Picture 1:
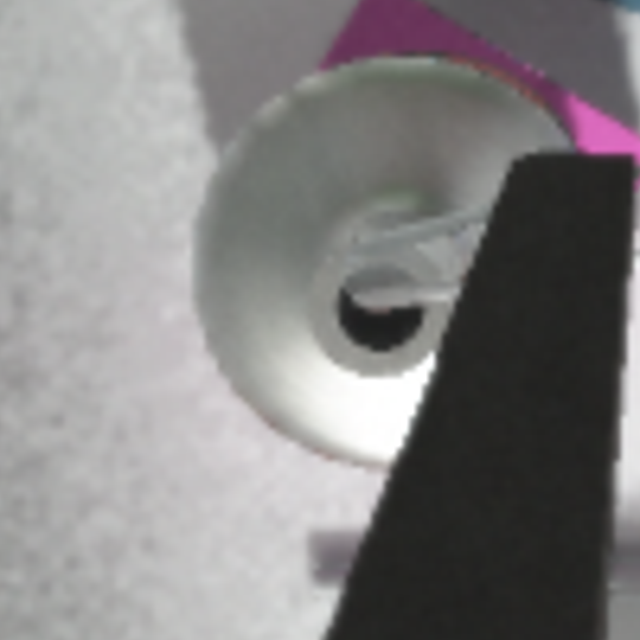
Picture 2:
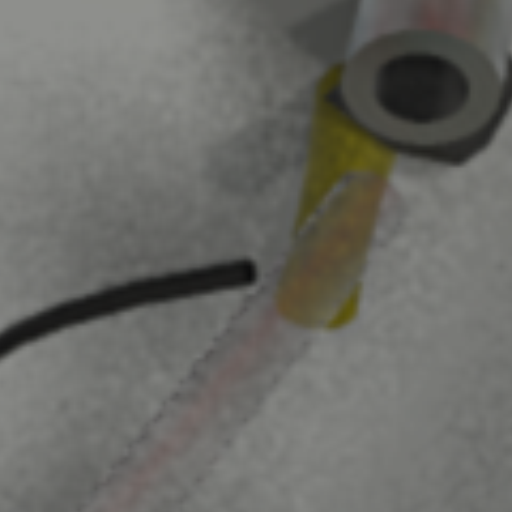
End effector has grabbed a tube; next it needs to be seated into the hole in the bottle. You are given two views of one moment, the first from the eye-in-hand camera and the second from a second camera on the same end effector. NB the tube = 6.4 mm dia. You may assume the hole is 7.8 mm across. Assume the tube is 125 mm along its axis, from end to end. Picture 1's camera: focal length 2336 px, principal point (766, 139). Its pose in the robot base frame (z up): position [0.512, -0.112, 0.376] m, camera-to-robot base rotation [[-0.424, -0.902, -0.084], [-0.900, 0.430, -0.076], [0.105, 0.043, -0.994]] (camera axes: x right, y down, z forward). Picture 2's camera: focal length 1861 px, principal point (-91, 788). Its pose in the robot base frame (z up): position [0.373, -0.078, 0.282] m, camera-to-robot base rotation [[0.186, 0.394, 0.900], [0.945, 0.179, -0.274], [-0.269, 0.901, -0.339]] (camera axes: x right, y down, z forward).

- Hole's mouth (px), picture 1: (380, 307)
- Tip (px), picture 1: (378, 272)
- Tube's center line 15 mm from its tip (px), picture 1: (432, 260)
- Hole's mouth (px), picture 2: (420, 88)
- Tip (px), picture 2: (373, 200)
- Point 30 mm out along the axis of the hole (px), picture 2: (350, 393)
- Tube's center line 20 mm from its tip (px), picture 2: (235, 375)
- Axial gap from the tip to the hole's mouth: 9 mm
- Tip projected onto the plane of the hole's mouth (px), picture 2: (393, 117)
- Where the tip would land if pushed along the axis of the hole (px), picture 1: (384, 262)

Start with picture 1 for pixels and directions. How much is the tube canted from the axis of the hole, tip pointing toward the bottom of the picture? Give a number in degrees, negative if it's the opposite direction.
9

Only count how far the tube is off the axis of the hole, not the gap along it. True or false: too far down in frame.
False

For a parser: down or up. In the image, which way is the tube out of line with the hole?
up

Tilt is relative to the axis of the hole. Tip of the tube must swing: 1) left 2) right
2
